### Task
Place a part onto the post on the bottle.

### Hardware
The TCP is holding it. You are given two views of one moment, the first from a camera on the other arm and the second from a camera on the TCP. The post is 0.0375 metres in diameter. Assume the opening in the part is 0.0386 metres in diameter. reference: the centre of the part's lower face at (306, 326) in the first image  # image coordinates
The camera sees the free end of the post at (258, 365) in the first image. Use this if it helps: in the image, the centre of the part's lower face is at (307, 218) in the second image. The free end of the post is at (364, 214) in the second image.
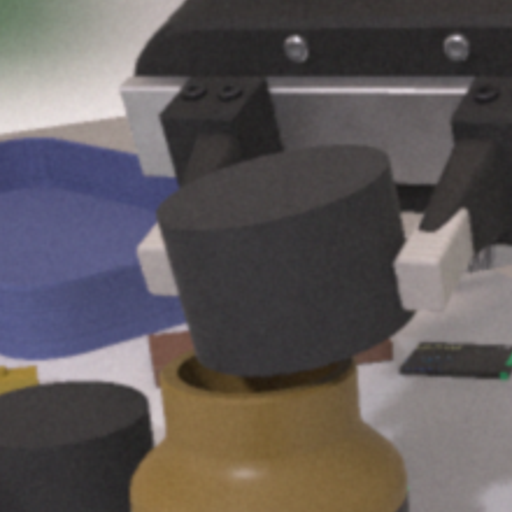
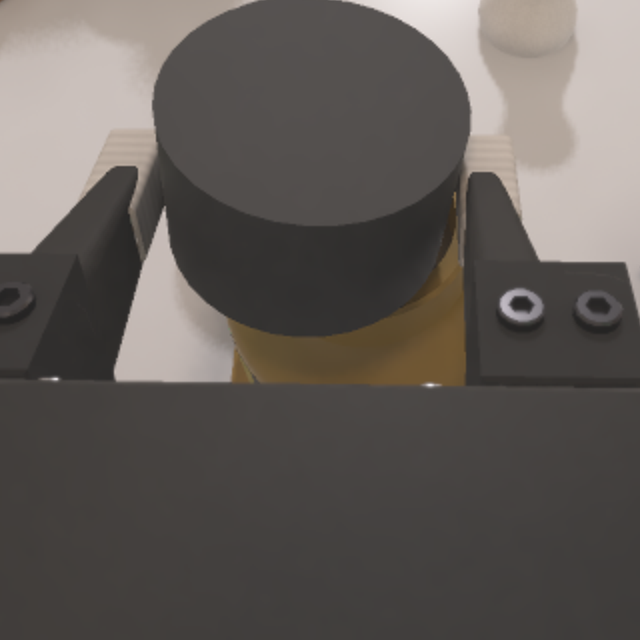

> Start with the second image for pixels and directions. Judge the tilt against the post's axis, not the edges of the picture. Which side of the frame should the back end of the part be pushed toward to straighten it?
Left
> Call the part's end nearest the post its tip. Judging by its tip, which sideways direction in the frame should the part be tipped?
Right
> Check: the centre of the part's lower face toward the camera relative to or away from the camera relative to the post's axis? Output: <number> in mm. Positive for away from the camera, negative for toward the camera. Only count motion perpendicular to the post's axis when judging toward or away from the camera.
-3.3
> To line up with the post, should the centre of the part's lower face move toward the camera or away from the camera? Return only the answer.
away
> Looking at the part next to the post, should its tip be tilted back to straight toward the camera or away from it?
Its tip should be tilted back away from the camera.
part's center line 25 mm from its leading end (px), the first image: (274, 196)
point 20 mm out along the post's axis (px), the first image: (248, 259)
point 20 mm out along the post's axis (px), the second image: (359, 145)
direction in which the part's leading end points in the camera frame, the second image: [-0.14, 0.65, 0.75]
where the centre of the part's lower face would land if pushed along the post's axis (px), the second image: (311, 238)
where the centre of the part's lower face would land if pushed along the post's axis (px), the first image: (309, 360)
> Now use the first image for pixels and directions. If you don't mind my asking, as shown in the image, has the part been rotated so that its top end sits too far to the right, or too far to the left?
Its top end sits 9.1° too far to the left.
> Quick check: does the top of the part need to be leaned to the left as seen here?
No.
